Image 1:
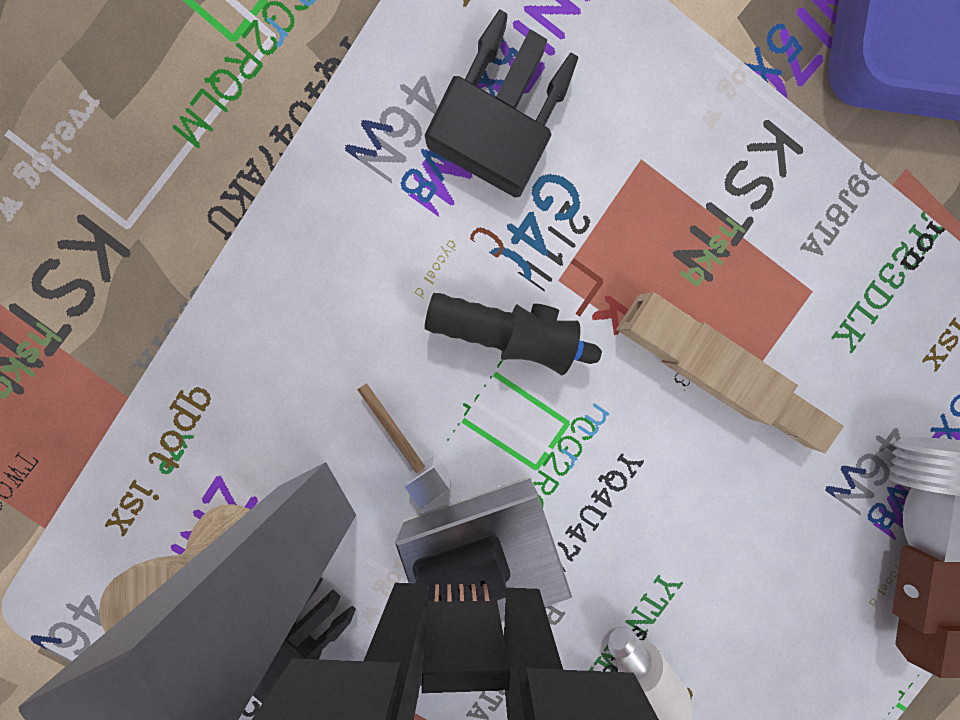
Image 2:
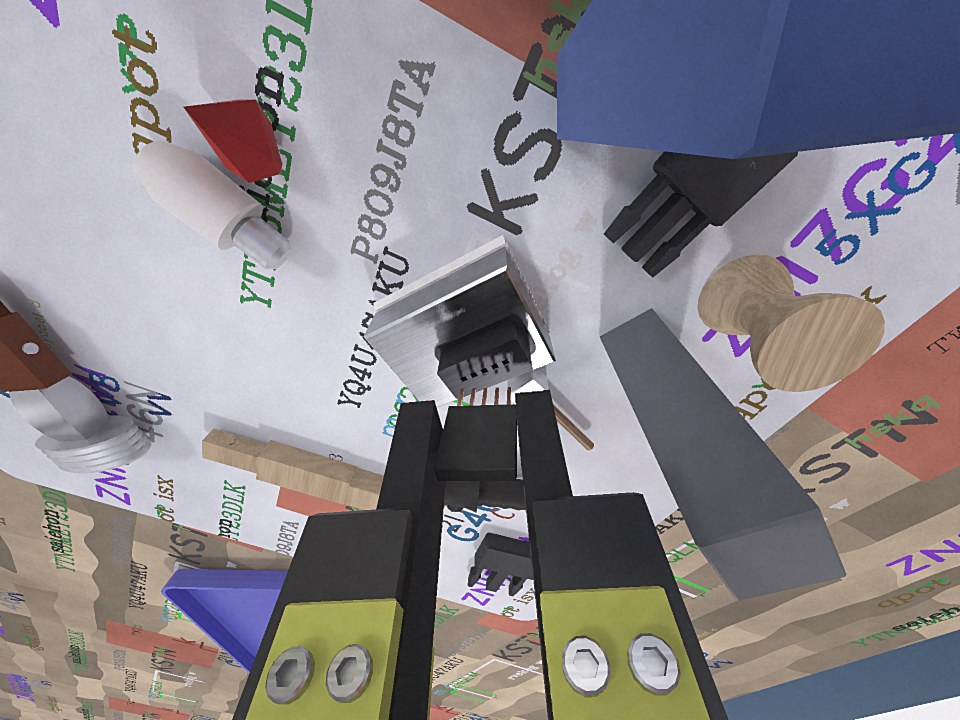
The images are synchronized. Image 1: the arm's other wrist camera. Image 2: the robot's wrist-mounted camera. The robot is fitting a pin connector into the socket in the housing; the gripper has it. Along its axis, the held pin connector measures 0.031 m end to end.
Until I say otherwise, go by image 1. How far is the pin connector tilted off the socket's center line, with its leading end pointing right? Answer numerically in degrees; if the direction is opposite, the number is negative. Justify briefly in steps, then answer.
Leading end at [461, 585]
30 mm back along its center line: [466, 680]
If it were straight, that would be at [456, 676]
The difference has a component of 9.8 px right
At about 4.76 px/mm, that's 9.8 / 4.76 = 2.1 mm
Its back end leans asin(2.1 / 30) = 4° that way, so its leading end points left
Answer: -4

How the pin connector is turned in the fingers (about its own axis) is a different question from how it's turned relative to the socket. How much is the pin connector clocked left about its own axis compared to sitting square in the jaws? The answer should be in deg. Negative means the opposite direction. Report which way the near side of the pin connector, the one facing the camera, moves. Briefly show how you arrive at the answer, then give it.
Across its leading end, its midline runs from [435, 586] to [486, 585]
Square in the fingers, that would run from [435, 586] to [486, 585]
So it's rolled about 0°
Answer: 0

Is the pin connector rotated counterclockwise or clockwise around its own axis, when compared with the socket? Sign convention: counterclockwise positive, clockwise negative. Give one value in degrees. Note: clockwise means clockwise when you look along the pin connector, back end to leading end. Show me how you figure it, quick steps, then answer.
Across its leading end, its midline runs from [435, 586] to [486, 585]
Matched to the socket, that would run from [436, 595] to [485, 576]
So it's rolled about 21° clockwise
Answer: -21

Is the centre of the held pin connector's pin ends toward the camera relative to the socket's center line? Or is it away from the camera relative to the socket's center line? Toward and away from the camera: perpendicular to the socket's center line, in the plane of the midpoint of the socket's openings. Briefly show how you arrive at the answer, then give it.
Image 1: leading end at [461, 585], socket at [460, 591]
Image 2: leading end at [485, 389], socket at [484, 371]
Let g be the gap along the axis, d the offset away from image 1's camera, and s the offset to the right in image 1
s ≈ 0.1 mm
In image 1 it looks -1.4 mm out along the axis: 0.54 g + 0.84 d = -1.4
In image 2 it looks 5.3 mm out along the axis: 0.62 g - 0.78 d + 0.1 s = 5.3
Solving: g = 3.6 mm, d = -4.0 mm
Answer: toward

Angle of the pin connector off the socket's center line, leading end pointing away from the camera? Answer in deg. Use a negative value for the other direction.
-2

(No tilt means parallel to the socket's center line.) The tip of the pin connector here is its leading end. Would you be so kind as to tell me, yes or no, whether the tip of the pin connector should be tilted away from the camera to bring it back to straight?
Yes

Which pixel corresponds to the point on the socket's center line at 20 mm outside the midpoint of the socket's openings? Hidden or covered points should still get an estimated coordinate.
[457, 643]

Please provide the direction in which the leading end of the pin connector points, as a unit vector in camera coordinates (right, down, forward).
[-0.09, -0.04, 1.00]

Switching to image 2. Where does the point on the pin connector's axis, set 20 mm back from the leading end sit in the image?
[479, 440]

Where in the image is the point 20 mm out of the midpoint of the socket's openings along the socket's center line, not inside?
[483, 420]

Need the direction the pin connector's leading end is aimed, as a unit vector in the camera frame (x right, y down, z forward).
[0.09, -0.58, 0.81]

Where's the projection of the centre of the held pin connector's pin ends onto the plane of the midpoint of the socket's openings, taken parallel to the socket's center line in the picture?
[485, 381]

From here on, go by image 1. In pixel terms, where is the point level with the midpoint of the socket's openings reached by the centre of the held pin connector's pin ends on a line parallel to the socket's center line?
[461, 578]

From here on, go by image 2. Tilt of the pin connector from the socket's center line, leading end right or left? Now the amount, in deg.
right, 4 deg

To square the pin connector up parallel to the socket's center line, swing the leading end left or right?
left
